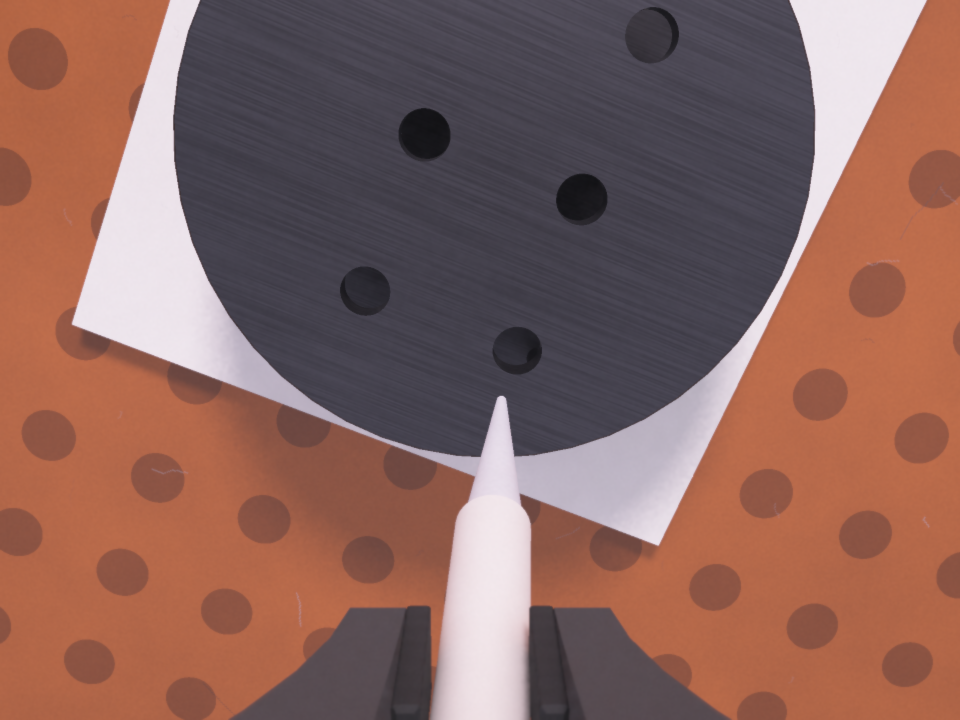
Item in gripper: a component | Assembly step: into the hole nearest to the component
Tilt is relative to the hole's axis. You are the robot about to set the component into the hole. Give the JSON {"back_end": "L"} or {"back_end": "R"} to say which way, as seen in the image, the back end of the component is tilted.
{"back_end": "L"}
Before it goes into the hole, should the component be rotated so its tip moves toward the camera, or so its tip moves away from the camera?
It should be rotated so its tip moves away from the camera.
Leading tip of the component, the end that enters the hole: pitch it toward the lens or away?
Away
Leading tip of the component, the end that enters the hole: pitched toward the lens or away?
Toward the lens
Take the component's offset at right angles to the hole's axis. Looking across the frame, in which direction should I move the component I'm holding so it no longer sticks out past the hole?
To the right.
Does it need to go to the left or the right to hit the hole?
right
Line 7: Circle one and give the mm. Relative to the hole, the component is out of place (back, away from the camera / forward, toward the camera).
Back, away from the camera, 3.0 mm
